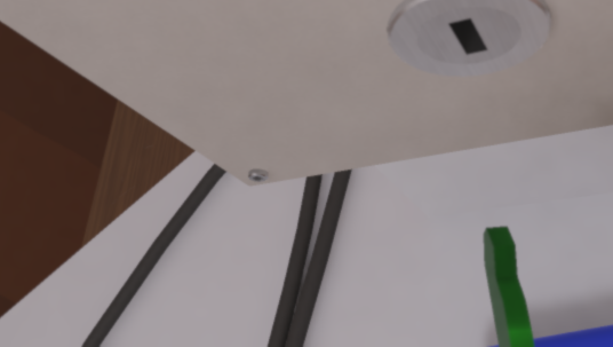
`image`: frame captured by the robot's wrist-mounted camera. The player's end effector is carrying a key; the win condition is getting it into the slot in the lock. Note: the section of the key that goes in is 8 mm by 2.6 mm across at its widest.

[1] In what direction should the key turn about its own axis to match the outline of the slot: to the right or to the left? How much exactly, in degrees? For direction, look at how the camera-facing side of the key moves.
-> 24° left

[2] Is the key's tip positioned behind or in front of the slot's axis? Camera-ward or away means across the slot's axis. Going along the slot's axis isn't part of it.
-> behind

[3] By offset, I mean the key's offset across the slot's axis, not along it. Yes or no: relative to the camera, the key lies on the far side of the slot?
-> Yes
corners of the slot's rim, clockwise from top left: (448, 23), (470, 17), (488, 49), (466, 54)
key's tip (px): (495, 229)

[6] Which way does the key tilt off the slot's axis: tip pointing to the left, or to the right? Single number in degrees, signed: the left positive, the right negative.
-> 5

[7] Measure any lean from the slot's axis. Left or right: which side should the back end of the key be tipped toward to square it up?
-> Left
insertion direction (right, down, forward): [0.02, -0.86, 0.51]

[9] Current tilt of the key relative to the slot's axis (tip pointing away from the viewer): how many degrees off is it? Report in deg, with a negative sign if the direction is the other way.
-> -1
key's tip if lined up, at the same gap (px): (484, 217)
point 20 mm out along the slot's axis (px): (480, 174)
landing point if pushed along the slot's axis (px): (478, 54)
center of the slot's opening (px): (468, 36)
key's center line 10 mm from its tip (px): (511, 313)
